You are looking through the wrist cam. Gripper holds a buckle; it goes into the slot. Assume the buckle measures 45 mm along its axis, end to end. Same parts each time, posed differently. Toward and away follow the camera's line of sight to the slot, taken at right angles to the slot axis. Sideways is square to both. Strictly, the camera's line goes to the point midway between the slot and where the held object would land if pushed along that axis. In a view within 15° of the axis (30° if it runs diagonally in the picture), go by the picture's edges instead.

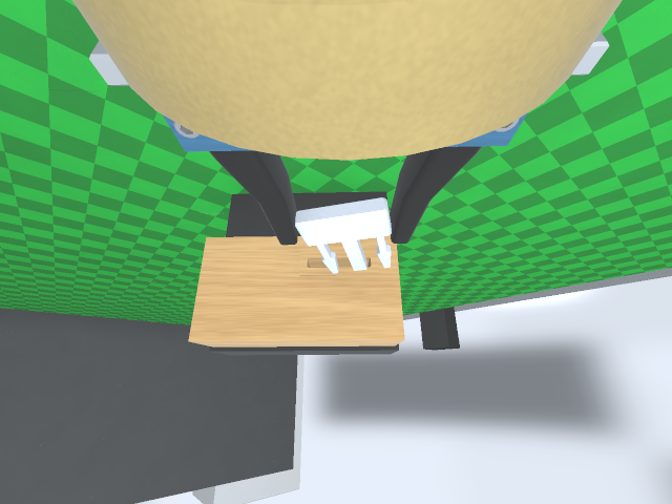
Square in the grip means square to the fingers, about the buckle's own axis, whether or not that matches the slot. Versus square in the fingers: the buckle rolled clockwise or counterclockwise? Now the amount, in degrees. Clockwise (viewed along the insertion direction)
Clockwise, 1°

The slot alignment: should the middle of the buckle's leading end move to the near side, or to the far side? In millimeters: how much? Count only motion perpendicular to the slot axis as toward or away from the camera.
Far side, 3.6 mm

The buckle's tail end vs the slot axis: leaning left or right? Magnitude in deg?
Left, 14°

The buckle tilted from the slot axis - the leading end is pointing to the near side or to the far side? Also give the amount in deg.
Near side, 9°

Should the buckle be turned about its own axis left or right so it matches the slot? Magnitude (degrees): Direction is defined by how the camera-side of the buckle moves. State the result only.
0°
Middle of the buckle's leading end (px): [360, 266]
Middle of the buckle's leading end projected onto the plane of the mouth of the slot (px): [360, 270]

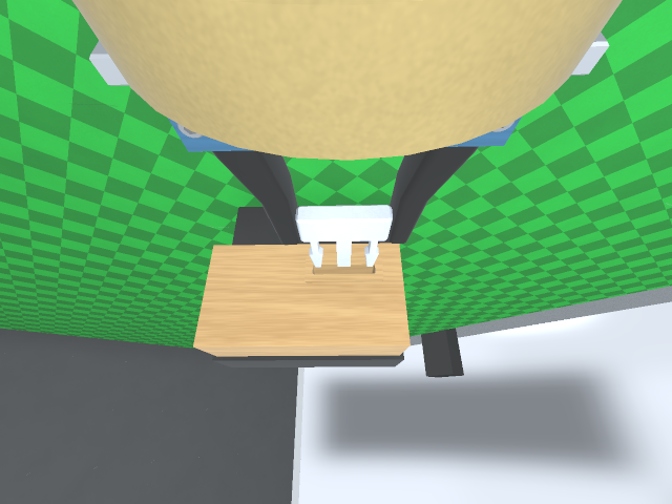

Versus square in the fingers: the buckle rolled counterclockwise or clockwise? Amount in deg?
0°

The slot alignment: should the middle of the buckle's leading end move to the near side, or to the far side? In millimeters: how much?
0.0 mm

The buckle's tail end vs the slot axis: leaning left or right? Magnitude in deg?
0°

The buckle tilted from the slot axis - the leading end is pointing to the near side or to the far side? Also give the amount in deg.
0°

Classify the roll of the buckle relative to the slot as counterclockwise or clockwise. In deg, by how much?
0°
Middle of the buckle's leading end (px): [343, 262]
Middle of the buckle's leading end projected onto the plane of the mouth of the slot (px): [343, 269]

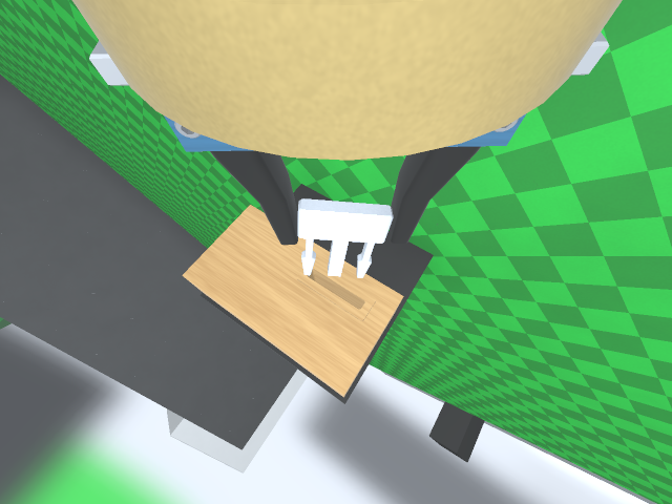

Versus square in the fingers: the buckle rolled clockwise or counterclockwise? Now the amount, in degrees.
Counterclockwise, 1°

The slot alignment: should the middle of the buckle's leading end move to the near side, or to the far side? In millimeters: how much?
Near side, 4.9 mm

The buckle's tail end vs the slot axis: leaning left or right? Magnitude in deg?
Right, 8°

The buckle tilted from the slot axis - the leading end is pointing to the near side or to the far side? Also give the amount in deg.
Near side, 10°

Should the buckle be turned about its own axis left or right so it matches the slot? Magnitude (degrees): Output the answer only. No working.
Left, 34°
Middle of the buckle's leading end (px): [333, 272]
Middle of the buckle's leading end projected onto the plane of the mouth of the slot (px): [334, 279]

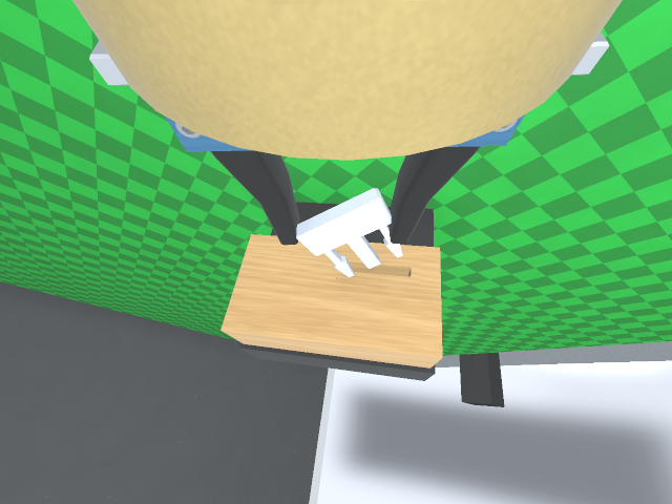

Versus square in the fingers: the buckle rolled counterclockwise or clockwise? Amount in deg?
Counterclockwise, 12°

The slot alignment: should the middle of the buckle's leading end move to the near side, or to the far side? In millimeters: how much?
Near side, 1.0 mm

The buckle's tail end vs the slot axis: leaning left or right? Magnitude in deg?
Left, 20°

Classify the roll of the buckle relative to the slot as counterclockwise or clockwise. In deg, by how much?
Counterclockwise, 20°
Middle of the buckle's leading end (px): [373, 262]
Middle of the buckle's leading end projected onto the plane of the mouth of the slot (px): [373, 267]

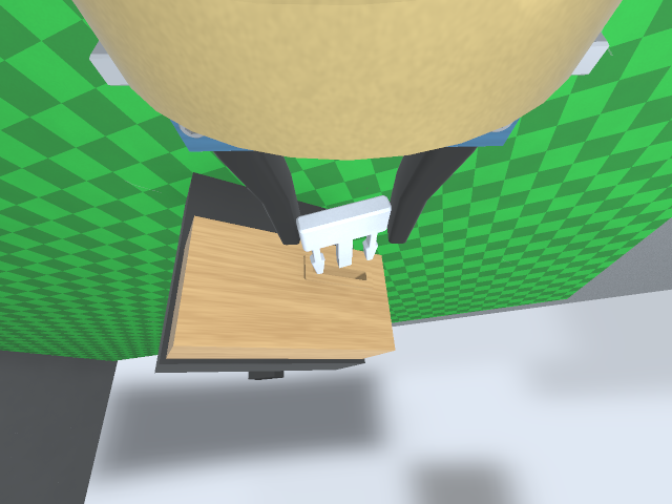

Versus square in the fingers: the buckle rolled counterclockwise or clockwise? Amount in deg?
Counterclockwise, 16°

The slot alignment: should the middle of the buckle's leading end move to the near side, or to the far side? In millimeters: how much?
Far side, 1.2 mm

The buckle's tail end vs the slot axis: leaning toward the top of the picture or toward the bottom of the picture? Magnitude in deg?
Up, 19°

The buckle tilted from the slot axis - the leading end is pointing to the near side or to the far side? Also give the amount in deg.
Far side, 26°

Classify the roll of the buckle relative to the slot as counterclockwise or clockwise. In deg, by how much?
Counterclockwise, 12°
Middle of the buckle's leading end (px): [343, 262]
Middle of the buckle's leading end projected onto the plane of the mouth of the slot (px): [336, 268]

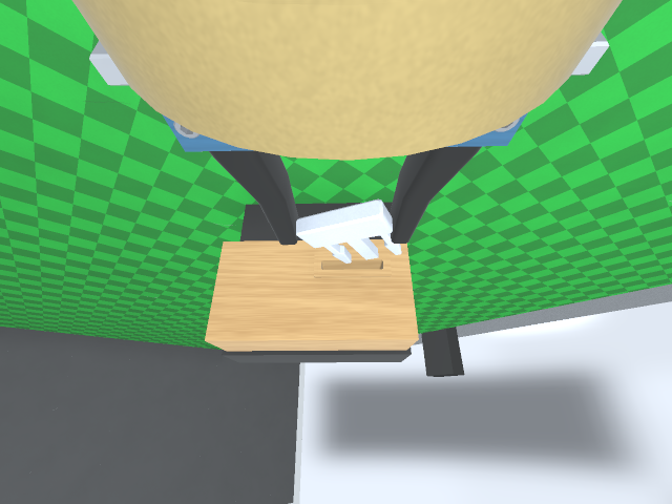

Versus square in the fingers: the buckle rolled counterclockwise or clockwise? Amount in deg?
Counterclockwise, 1°

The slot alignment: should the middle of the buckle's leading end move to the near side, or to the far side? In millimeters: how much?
Near side, 1.5 mm

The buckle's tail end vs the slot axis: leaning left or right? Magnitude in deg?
Left, 22°

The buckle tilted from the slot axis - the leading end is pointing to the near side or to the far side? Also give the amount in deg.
Far side, 10°

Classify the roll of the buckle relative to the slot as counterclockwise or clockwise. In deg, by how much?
0°
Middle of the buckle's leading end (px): [372, 254]
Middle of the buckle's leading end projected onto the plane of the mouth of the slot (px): [370, 264]

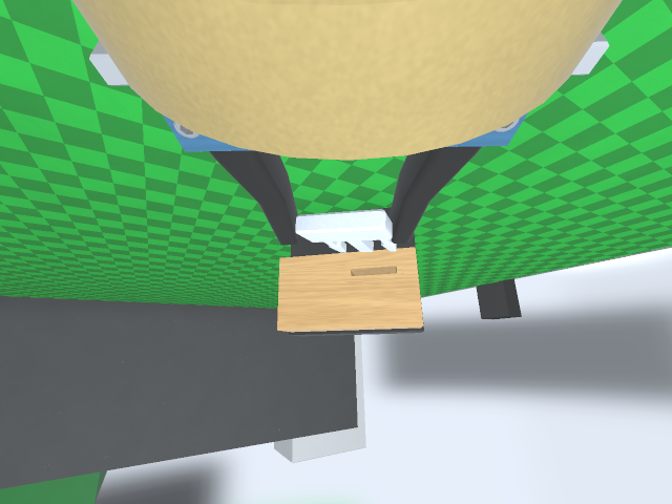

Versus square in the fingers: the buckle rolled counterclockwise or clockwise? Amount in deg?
Clockwise, 4°

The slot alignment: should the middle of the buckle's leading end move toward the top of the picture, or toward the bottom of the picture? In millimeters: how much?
Up, 4.0 mm

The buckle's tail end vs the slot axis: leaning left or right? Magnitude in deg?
Left, 9°

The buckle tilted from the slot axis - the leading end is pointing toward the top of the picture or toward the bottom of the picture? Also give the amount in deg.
Up, 4°

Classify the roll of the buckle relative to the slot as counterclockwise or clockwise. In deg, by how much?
Clockwise, 6°
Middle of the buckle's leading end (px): [367, 247]
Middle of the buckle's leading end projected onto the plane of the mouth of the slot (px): [377, 276]

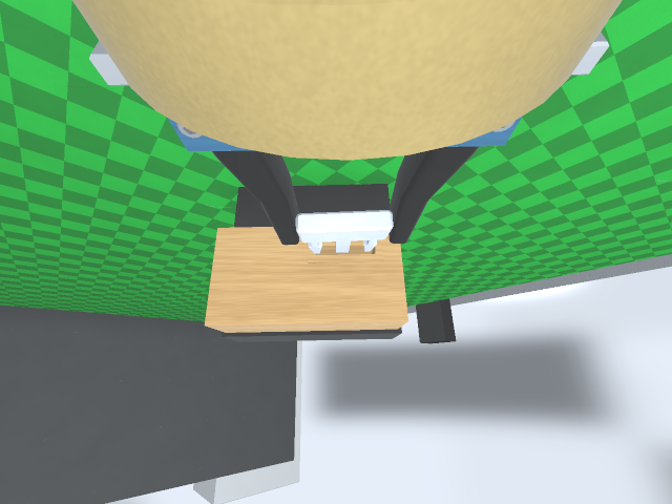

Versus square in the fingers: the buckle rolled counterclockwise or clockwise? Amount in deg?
Counterclockwise, 2°

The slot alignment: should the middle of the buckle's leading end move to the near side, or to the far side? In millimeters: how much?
Far side, 3.3 mm

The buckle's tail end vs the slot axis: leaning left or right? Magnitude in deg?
Right, 1°

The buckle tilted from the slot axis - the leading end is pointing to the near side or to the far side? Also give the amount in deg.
Far side, 9°

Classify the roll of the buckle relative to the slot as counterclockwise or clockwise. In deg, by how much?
Counterclockwise, 1°
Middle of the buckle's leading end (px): [342, 248]
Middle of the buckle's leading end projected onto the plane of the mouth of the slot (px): [341, 255]
